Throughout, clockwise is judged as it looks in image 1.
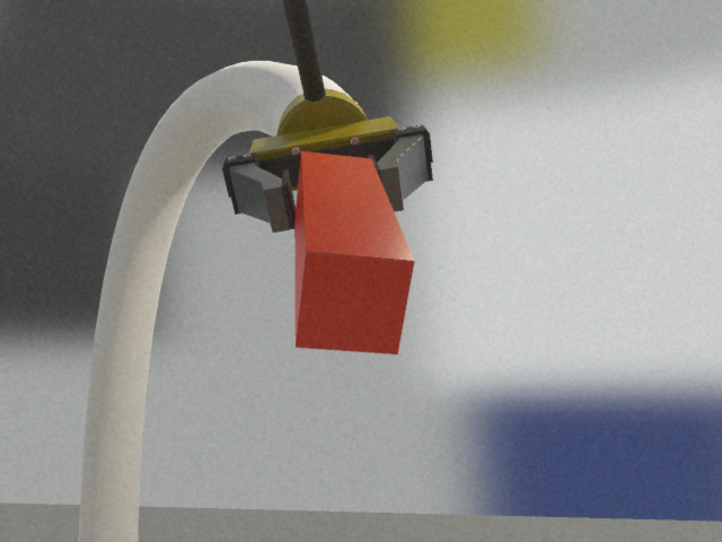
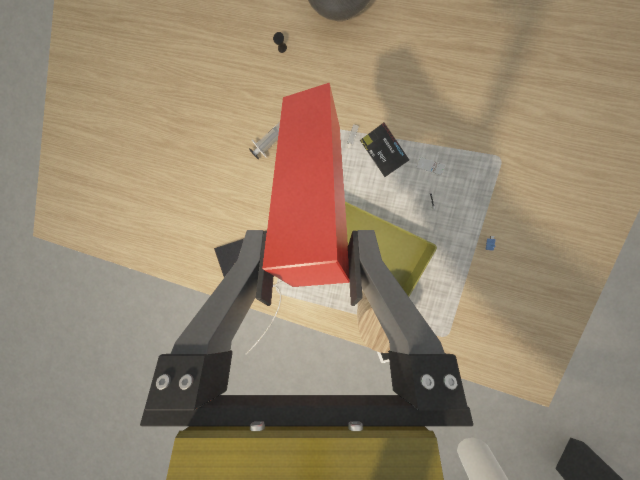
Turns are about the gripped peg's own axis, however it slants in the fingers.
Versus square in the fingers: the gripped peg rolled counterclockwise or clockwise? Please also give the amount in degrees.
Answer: clockwise, 16°
